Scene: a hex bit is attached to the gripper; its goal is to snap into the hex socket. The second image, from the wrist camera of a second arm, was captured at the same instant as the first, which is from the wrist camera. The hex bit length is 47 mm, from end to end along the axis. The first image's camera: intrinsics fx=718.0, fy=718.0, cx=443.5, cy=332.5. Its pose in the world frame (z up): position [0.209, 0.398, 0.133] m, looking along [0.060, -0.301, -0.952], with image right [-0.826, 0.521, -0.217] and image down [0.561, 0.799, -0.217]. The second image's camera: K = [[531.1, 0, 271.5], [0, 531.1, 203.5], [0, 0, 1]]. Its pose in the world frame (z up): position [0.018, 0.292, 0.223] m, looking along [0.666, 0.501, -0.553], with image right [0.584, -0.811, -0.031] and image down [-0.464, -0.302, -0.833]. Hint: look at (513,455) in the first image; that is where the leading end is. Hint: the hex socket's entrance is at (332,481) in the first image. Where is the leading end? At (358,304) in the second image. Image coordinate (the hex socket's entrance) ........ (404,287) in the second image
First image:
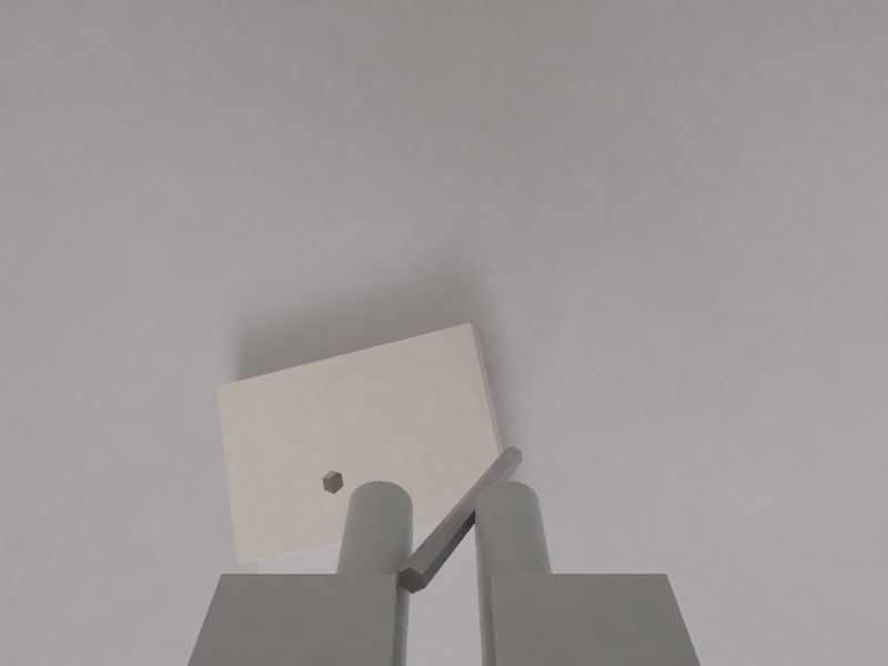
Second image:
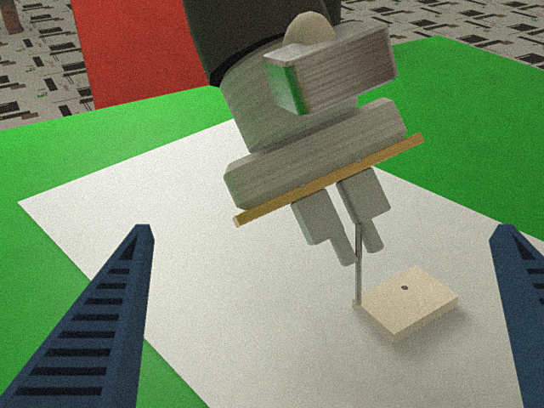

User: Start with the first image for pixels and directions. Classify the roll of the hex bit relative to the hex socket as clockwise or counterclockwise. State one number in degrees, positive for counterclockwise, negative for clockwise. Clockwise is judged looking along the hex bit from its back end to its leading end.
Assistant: -13
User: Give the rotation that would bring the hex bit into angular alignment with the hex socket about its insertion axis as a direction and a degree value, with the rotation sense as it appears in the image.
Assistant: anticlockwise 13 deg
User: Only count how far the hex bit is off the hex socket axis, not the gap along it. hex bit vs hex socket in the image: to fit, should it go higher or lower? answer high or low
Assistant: low
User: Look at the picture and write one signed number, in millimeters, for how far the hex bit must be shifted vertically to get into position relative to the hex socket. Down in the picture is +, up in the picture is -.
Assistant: +4 mm
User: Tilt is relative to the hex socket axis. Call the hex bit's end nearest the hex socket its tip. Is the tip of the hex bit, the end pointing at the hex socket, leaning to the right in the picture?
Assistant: Yes
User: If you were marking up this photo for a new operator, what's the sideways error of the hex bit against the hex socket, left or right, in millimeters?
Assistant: Right, 33 mm
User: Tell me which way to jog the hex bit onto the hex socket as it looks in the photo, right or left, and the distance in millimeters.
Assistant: Left, 33 millimeters
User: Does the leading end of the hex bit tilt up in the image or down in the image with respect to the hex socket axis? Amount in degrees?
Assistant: Up, 19°
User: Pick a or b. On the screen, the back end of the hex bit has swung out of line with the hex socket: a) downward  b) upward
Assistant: a
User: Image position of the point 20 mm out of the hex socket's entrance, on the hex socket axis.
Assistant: (285,479)
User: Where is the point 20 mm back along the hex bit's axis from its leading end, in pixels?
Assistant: (480,495)
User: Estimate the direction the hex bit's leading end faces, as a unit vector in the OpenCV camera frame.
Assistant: [0.33, -0.13, 0.94]
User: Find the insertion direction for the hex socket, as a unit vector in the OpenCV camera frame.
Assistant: [0.22, 0.22, 0.95]
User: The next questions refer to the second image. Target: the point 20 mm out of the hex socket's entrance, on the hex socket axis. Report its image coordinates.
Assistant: (408,261)
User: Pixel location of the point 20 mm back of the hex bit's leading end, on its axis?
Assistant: (358,270)
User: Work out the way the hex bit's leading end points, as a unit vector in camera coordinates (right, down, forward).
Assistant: [0.04, 0.97, 0.22]
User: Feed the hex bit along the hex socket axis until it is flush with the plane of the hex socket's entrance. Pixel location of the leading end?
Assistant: (358,308)
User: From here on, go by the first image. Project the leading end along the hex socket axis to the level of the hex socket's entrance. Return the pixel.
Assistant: (515,456)
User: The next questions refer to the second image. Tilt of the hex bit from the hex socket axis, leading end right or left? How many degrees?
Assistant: Right, 5°
